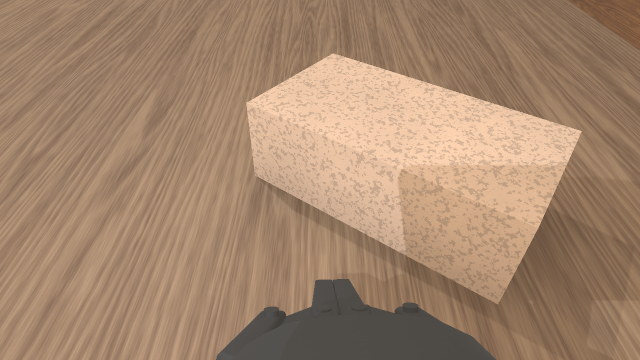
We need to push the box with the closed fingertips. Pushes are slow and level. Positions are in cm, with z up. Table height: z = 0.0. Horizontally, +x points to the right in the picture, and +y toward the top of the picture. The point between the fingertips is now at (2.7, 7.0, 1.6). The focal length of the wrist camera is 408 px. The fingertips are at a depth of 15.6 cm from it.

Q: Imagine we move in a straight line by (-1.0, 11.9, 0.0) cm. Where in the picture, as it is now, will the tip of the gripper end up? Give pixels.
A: (311, 131)

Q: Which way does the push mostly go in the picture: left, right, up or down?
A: up

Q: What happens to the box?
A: It slides, and turns clockwise by about 30° (seen from above).
